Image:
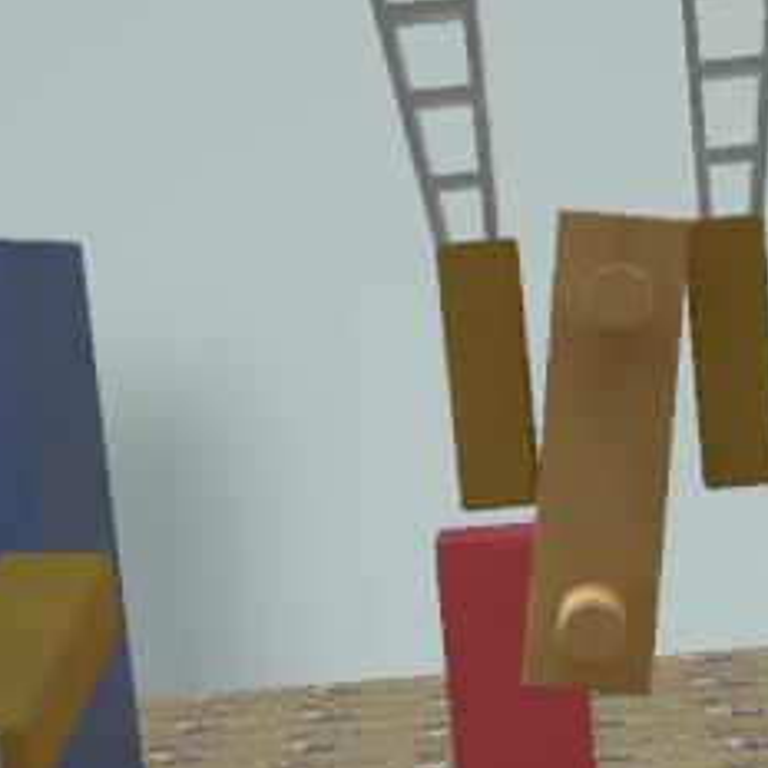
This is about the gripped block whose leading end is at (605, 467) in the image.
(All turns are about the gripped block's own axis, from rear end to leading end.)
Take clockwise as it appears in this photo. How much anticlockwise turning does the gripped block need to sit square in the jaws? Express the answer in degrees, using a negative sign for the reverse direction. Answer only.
10

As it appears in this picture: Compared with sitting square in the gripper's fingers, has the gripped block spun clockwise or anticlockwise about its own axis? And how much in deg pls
clockwise, 10 deg

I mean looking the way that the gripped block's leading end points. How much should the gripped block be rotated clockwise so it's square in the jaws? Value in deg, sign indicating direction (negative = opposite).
10

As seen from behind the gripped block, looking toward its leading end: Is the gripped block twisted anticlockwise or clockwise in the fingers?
anticlockwise
